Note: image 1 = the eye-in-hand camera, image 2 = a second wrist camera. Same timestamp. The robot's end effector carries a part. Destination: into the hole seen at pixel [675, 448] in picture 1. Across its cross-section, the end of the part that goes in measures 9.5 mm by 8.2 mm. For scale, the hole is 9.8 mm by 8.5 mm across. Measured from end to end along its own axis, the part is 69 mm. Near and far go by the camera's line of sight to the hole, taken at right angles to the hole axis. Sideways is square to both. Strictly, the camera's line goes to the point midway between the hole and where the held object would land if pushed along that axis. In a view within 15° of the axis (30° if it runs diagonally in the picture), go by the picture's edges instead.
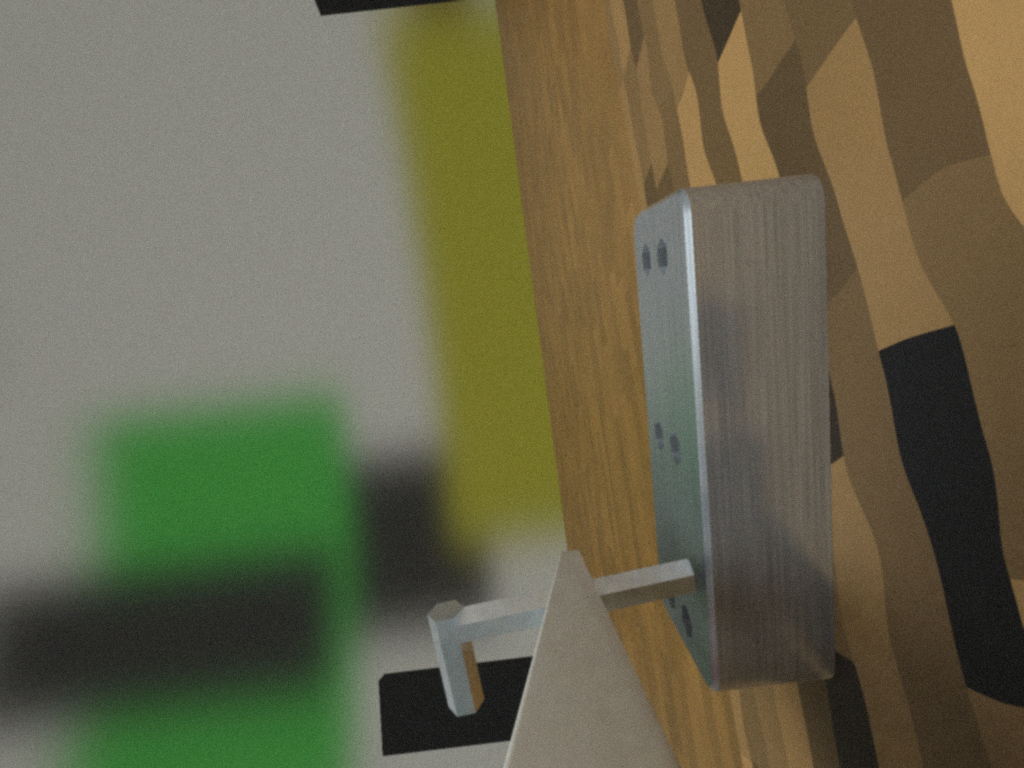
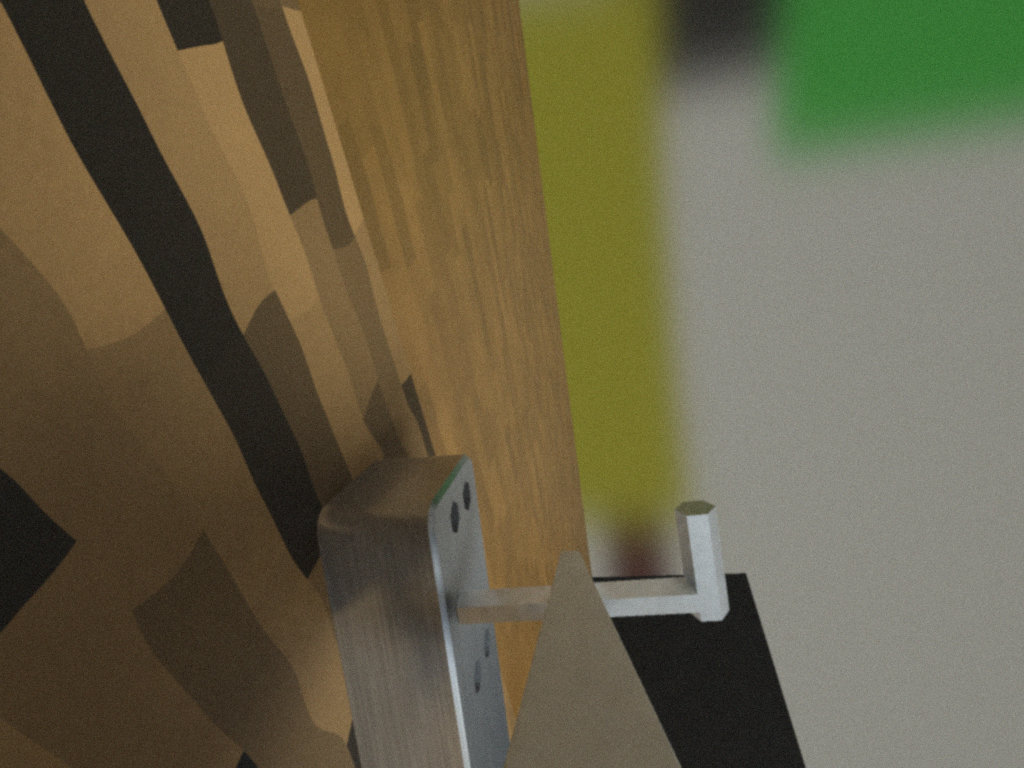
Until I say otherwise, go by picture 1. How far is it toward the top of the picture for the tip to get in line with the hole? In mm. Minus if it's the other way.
32.8
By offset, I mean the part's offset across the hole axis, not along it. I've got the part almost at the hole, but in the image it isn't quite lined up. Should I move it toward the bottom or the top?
top
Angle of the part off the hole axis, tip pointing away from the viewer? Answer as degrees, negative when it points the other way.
1
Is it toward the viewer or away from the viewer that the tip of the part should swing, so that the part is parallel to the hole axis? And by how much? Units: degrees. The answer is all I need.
1 degree toward
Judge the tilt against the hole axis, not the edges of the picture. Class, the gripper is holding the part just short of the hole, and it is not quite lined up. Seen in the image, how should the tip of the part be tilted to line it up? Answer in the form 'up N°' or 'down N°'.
down 5°
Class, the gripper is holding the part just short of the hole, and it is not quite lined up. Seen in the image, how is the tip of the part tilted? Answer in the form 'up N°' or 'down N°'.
up 5°
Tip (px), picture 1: (691, 574)
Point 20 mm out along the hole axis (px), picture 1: (602, 457)
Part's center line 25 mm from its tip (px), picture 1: (597, 595)
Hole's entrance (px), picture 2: (477, 676)
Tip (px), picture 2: (460, 607)
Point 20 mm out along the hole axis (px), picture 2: (543, 676)
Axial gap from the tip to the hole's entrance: 1.6 mm
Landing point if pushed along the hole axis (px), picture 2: (454, 607)
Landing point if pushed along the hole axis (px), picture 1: (697, 574)
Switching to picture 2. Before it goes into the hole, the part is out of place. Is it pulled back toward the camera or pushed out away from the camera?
Pulled back
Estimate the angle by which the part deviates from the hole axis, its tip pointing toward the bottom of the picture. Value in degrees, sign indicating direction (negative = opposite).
2
